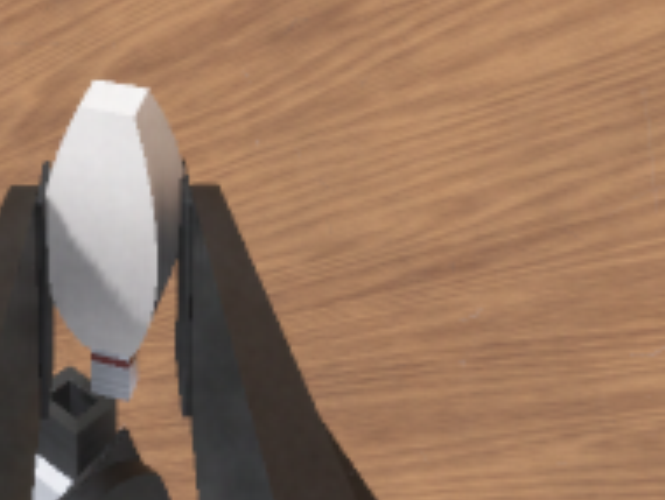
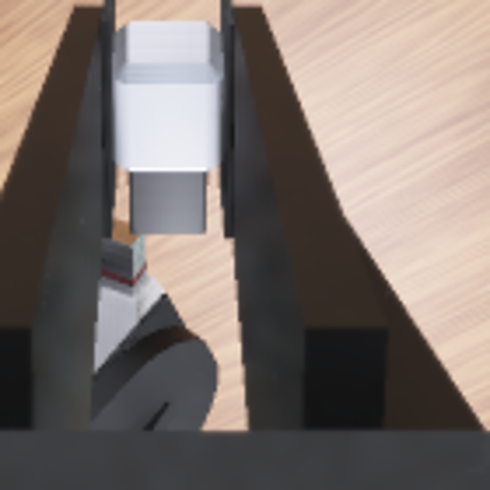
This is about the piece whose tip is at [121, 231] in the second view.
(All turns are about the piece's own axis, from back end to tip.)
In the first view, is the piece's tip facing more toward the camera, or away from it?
away
